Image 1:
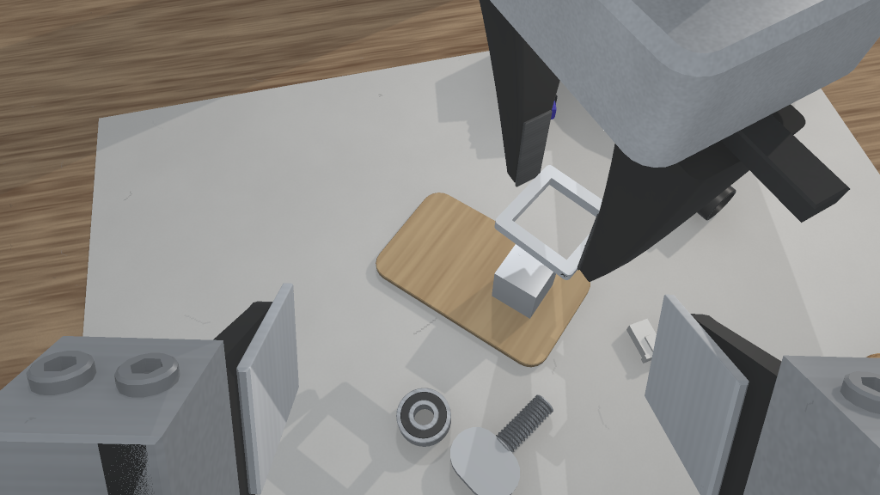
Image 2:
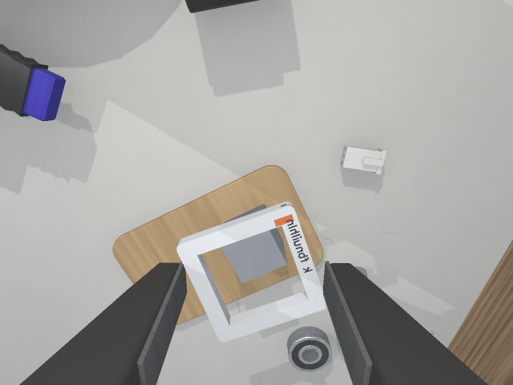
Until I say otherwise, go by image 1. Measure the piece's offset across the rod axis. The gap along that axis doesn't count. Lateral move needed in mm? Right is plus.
-7 mm
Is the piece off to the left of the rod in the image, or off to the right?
It's off to the right.
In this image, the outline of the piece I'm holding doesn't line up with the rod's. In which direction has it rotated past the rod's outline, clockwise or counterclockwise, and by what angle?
Clockwise, 6.3°.
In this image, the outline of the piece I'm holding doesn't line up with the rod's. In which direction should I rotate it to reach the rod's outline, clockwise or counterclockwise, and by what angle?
Counterclockwise, 6.3°.
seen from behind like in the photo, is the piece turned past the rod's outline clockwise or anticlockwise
clockwise
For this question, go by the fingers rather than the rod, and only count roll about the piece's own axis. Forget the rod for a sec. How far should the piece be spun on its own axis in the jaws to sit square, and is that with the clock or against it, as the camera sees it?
20.2 degrees with the clock
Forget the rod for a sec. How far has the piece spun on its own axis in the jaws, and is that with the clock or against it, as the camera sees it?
20.2 degrees against the clock
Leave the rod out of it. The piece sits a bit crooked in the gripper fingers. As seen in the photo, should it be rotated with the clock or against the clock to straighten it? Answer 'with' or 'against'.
with
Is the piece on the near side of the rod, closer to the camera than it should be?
No
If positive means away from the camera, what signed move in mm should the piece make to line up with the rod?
-6 mm
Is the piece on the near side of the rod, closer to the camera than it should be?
No
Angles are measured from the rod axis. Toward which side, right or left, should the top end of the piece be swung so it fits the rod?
left
